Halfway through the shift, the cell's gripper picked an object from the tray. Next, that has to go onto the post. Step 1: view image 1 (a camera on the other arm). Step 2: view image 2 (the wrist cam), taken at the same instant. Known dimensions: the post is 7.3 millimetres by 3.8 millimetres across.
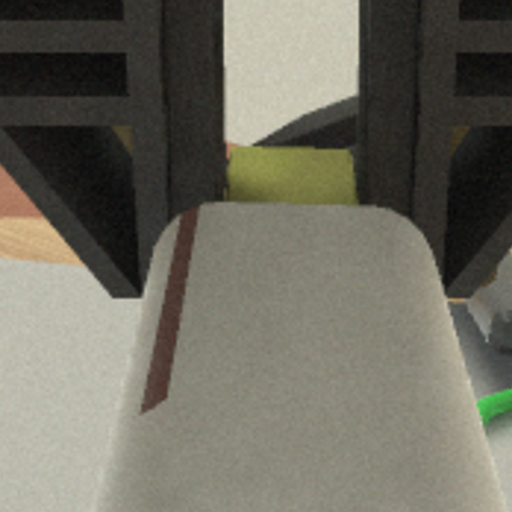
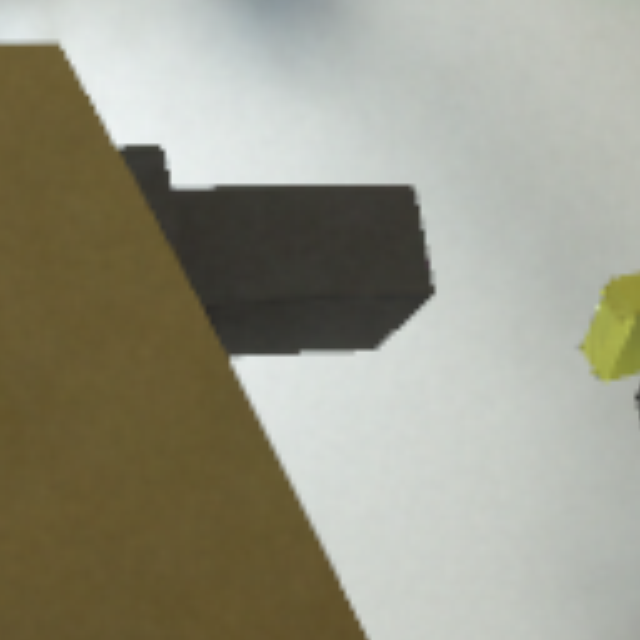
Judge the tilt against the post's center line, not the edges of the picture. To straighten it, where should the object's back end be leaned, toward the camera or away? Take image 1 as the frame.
It should be leaned toward the camera.
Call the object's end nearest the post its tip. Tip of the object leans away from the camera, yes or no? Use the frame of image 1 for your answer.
No
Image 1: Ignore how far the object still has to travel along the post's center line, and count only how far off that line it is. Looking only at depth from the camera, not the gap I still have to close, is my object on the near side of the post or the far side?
It's on the far side.
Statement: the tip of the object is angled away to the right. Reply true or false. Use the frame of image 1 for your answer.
false
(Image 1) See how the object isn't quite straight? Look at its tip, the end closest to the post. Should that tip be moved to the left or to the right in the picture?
Right
